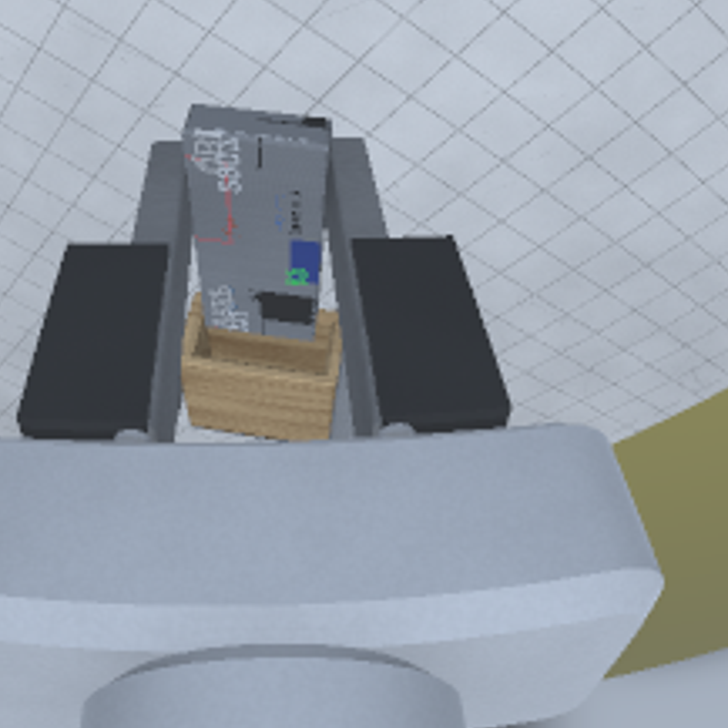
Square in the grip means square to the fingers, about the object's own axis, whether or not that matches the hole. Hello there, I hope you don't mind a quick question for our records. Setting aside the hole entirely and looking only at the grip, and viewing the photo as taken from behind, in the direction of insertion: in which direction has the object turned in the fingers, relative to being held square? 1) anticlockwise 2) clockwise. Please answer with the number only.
2
